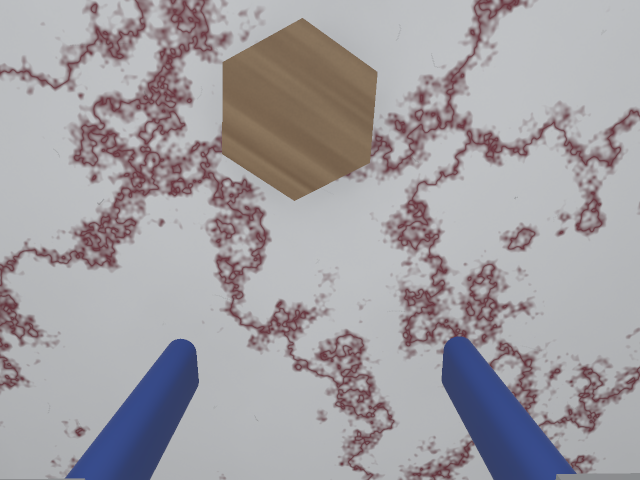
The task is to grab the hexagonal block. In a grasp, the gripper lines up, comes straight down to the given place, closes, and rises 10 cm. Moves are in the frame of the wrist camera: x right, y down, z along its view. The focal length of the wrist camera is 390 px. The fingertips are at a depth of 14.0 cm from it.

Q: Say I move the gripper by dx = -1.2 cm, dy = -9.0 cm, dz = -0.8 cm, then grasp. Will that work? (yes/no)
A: yes
